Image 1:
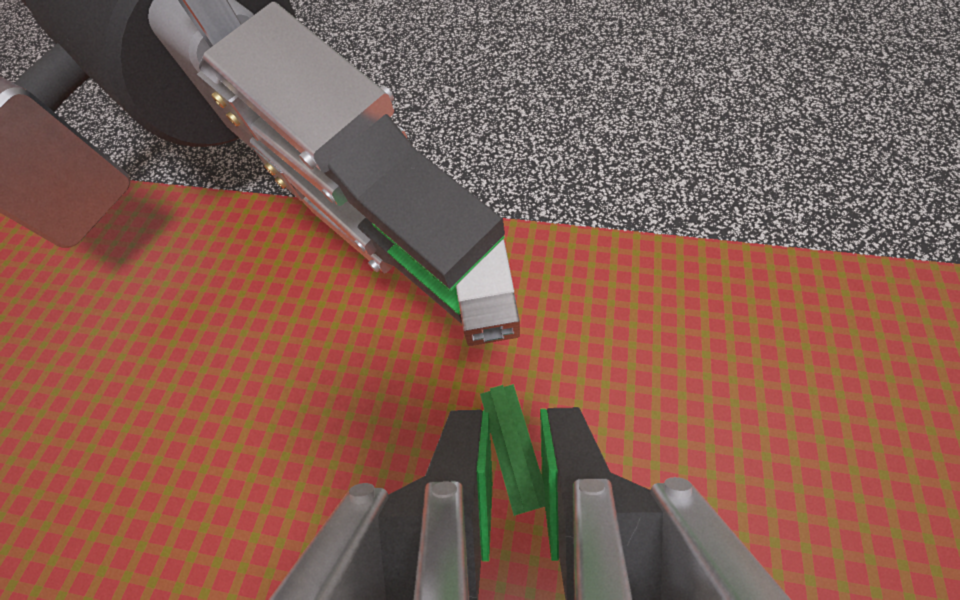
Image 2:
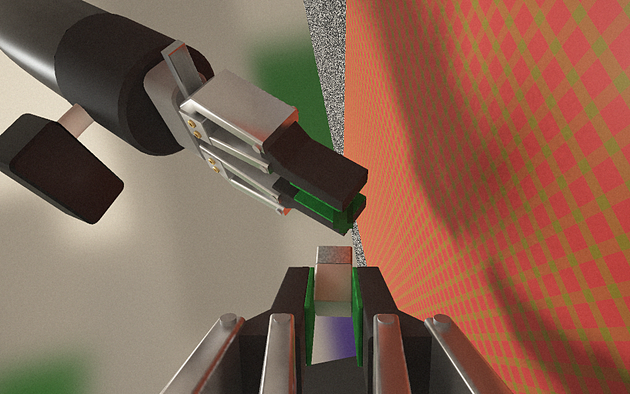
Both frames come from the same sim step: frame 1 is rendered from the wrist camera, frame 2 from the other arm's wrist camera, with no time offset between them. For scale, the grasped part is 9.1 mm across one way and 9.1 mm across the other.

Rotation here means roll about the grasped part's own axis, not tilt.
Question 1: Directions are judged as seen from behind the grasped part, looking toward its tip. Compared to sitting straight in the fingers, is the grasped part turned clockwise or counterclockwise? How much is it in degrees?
counterclockwise, 0.1°
